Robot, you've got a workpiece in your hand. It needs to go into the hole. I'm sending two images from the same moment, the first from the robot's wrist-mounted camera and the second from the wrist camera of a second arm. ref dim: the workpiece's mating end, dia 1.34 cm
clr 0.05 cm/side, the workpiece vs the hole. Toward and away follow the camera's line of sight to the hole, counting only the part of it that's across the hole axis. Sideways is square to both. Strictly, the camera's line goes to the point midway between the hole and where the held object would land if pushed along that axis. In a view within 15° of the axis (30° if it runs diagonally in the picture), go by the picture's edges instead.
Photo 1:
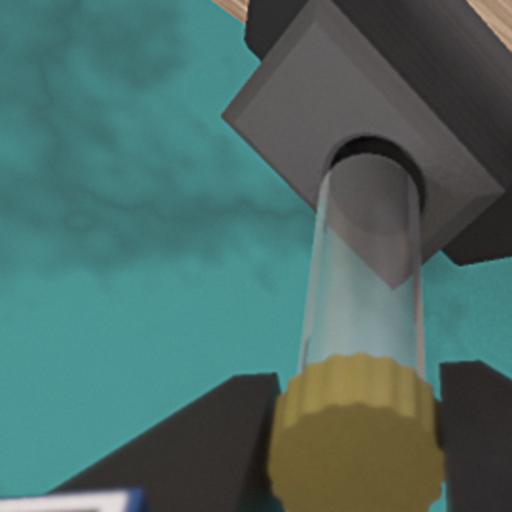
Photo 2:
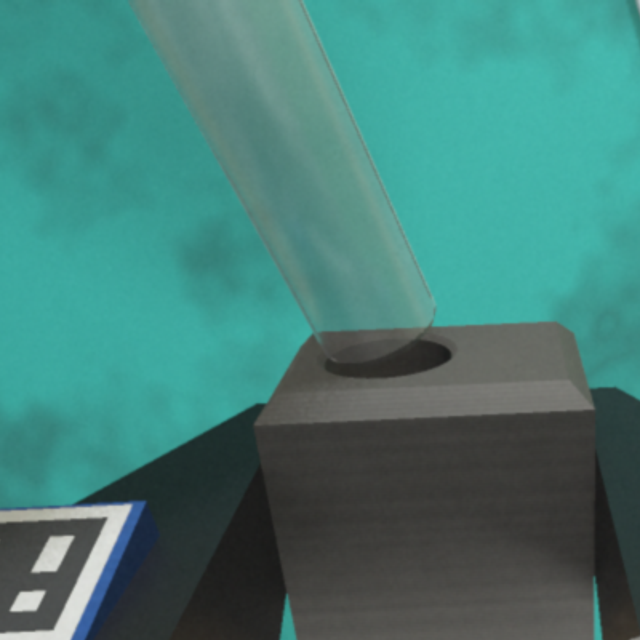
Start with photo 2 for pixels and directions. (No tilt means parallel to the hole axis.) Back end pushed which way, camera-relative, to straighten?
Away from the camera.
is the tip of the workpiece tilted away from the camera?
yes
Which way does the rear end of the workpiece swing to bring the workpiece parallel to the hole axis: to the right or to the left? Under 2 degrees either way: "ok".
right
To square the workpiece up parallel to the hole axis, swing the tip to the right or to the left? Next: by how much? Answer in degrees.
18 degrees left
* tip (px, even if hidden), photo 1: [369, 198]
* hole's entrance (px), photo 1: [374, 189]
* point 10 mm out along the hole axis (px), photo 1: [346, 219]
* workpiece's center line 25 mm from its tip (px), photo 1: [365, 294]
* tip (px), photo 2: [383, 333]
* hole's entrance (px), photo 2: [388, 353]
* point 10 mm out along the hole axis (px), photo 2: [377, 264]
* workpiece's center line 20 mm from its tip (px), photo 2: [299, 164]
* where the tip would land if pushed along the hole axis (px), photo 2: [385, 352]
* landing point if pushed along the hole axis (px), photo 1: [375, 192]
